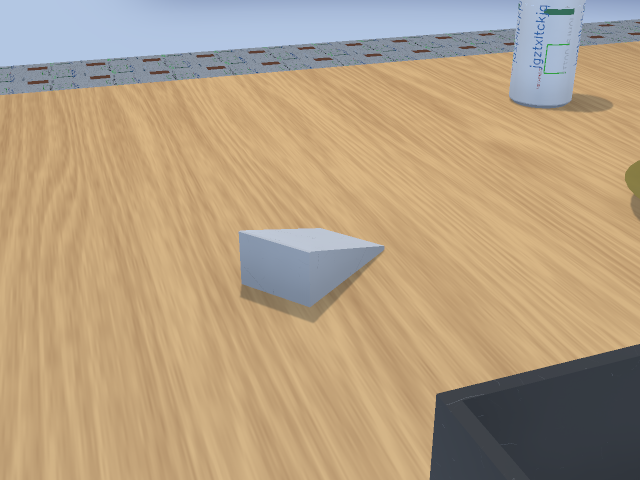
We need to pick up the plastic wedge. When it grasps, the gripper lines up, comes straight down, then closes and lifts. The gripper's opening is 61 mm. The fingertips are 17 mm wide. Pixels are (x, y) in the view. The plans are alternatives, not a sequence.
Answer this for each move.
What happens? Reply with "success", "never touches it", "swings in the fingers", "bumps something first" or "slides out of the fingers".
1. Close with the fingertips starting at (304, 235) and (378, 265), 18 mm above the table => bumps something first
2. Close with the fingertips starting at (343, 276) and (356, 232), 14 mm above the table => slides out of the fingers
